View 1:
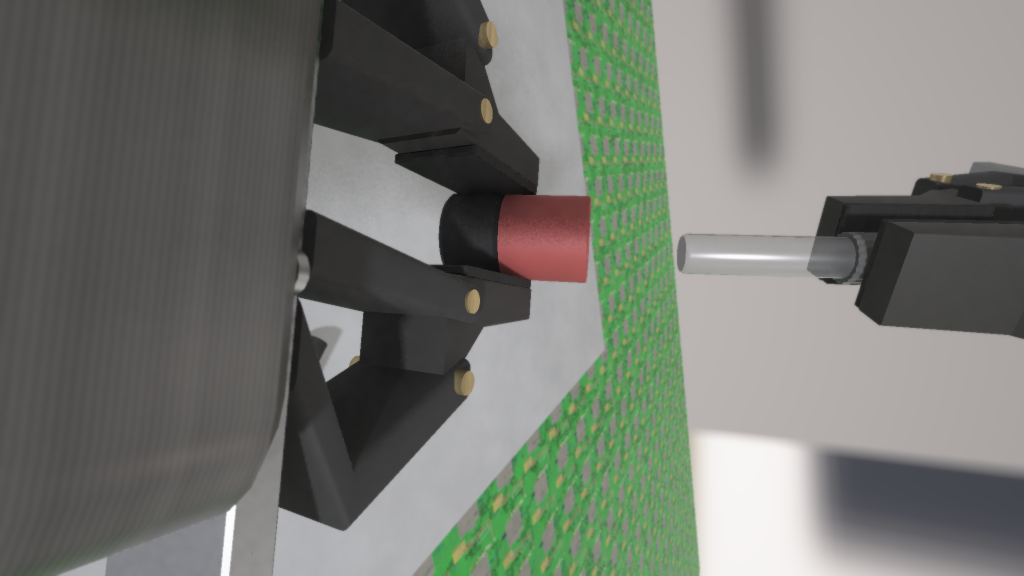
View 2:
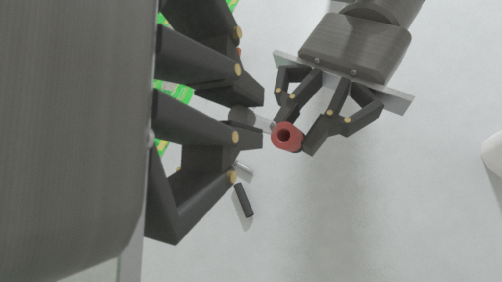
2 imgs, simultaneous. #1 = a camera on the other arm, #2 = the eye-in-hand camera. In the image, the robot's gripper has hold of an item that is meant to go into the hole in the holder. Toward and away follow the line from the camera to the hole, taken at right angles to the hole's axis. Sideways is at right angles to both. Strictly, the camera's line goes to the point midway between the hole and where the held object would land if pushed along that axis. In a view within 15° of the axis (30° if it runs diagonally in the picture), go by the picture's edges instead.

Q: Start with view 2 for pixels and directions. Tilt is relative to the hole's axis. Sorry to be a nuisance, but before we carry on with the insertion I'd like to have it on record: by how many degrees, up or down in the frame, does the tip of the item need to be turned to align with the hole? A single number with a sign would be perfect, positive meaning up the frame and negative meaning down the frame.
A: -4°
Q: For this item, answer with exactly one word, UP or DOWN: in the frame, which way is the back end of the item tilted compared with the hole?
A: DOWN
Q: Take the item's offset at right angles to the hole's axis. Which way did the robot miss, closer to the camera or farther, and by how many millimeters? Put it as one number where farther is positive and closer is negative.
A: +3 mm
